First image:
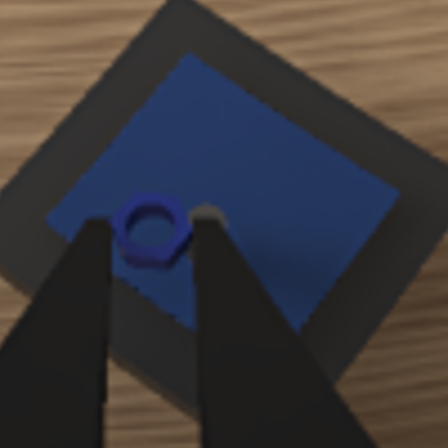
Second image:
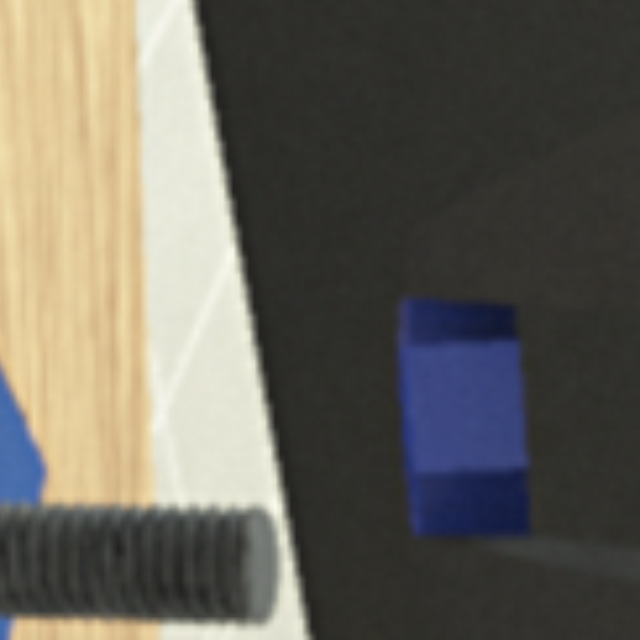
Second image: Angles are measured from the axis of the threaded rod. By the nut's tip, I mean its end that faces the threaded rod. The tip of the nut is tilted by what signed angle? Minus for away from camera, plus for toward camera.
+10.6°
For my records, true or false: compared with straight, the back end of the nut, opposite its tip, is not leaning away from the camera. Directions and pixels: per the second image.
False
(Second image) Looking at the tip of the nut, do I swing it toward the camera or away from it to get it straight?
Away
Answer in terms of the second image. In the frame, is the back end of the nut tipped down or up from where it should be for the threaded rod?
up
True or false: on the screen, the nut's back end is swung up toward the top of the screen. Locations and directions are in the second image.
True
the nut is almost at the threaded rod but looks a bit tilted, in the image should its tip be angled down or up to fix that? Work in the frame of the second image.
its tip should be angled up.
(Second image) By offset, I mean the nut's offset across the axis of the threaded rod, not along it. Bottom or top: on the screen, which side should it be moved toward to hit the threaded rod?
bottom
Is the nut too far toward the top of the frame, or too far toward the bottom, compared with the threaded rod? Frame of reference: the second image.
Too far toward the top
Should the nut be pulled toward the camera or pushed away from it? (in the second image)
pushed
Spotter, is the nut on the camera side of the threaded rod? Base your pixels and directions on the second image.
Yes
